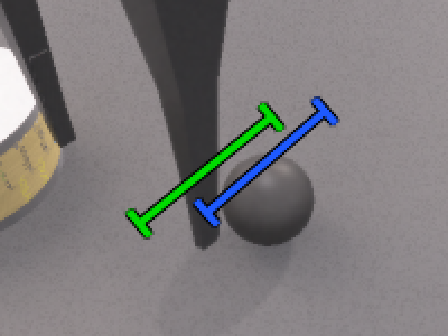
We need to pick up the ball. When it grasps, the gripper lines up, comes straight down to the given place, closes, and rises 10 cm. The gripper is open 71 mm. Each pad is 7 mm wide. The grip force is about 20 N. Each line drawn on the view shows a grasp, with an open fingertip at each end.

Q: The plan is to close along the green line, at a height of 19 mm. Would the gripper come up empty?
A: Yes
